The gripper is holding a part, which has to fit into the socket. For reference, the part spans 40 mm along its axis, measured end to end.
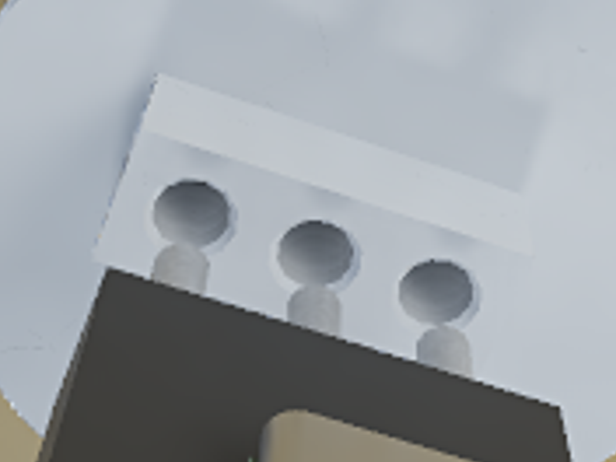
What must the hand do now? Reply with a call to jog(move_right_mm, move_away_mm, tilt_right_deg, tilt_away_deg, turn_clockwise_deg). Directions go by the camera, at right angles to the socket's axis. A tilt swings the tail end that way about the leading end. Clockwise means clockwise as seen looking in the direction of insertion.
jog(-0.2, 0.2, 0, 0, 0)
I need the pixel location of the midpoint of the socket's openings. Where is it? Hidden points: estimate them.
[314, 258]
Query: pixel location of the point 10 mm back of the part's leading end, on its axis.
[310, 387]
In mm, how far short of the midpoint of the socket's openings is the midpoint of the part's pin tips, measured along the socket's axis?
8 mm
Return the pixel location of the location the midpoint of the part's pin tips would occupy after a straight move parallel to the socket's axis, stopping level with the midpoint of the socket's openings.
[316, 257]
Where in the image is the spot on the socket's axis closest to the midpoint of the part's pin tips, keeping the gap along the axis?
[312, 310]
